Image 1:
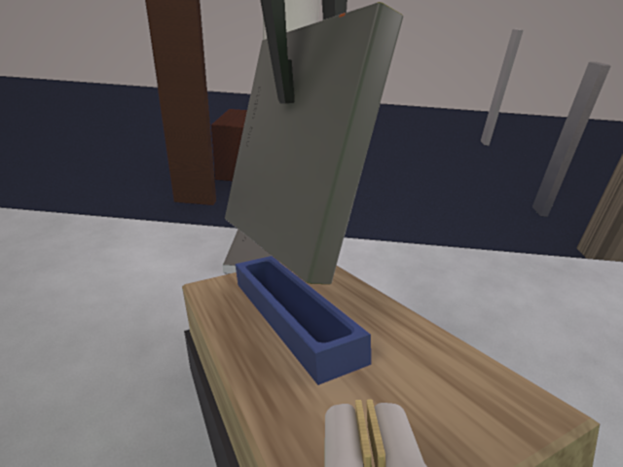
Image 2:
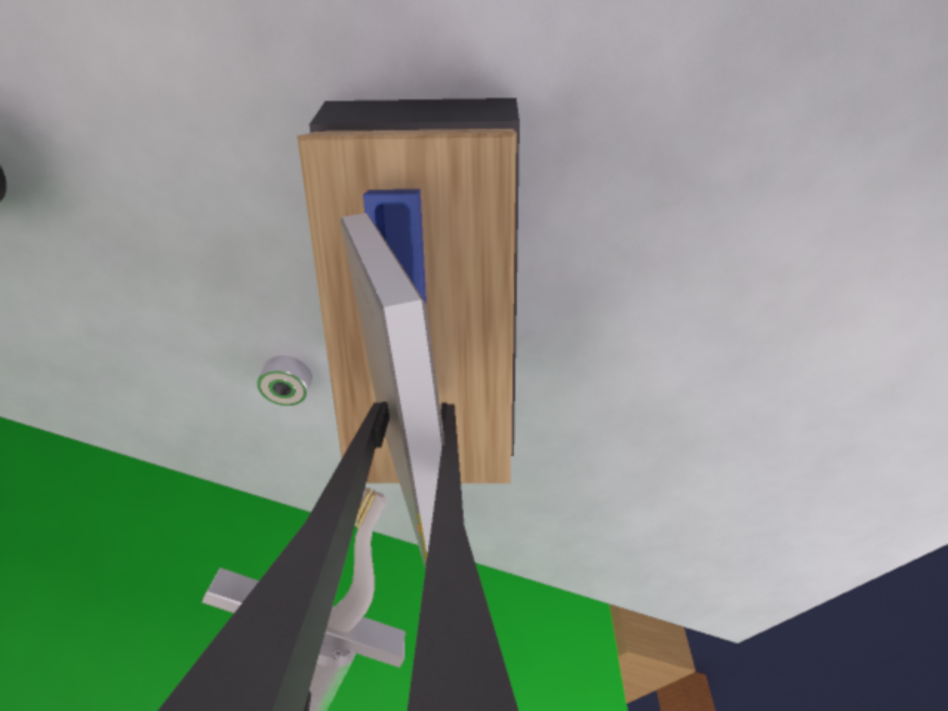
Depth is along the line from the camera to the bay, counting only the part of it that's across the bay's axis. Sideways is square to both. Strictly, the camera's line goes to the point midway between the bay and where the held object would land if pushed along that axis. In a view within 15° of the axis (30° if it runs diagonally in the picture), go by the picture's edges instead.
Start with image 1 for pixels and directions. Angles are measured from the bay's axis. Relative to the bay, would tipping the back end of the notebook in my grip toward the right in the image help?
No
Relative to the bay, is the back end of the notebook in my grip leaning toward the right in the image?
Yes
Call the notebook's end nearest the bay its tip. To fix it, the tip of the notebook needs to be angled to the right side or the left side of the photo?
It needs to be angled to the right side.
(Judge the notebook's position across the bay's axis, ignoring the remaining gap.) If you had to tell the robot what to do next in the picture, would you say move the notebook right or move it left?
I'd say move it right.
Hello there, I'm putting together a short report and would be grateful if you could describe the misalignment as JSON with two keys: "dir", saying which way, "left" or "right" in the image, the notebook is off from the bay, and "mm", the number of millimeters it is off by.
{"dir": "left", "mm": 6.3}
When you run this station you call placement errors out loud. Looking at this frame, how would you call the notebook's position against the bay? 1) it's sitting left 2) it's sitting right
1
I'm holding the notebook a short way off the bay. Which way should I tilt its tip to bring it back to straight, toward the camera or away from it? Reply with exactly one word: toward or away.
away
